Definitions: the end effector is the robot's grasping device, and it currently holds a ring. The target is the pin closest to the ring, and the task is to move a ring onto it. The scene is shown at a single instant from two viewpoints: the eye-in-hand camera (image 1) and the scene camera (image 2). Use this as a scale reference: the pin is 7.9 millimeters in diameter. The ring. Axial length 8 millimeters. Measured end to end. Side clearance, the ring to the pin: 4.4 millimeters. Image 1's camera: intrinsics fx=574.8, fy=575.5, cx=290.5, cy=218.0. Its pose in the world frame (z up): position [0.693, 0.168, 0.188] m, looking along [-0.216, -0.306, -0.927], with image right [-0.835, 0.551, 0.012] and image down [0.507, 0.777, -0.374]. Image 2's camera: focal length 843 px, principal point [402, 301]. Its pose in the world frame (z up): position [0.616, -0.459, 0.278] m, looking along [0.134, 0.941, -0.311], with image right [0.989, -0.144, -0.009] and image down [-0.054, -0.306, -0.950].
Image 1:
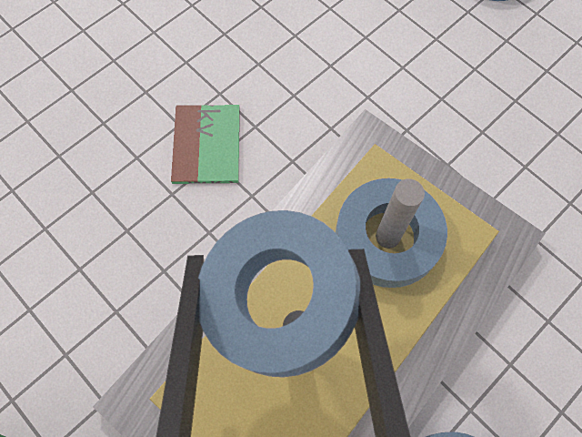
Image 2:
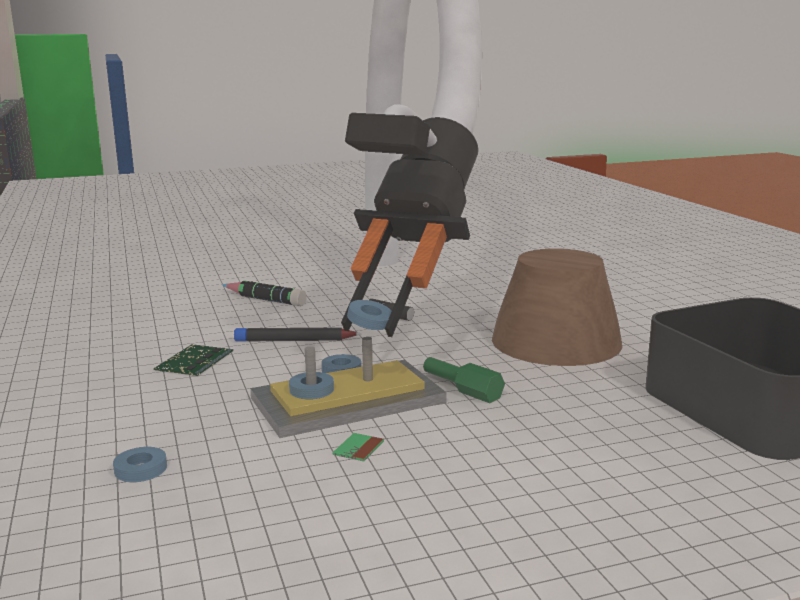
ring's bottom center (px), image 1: [283, 296]
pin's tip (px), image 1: [298, 326]
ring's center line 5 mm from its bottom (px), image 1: [277, 291]
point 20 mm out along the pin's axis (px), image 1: [301, 307]
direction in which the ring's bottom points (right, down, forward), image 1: [0.25, 0.36, 0.90]
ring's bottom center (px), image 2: [368, 319]
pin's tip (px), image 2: [367, 338]
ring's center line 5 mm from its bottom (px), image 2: [370, 313]
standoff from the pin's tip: 17 mm
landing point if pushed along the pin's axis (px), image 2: [369, 340]
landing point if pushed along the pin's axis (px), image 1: [283, 314]
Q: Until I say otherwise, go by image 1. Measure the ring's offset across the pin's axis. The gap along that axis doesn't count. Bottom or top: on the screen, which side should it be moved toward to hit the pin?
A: bottom
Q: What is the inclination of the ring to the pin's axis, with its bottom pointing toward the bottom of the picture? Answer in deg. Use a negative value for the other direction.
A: 0
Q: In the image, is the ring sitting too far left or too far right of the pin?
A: Left
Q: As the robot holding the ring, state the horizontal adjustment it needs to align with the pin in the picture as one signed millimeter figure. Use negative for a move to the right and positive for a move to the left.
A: -4 mm
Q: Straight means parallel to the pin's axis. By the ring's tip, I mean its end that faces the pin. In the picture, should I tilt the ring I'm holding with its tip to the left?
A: Yes
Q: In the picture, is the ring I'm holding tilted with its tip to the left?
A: No
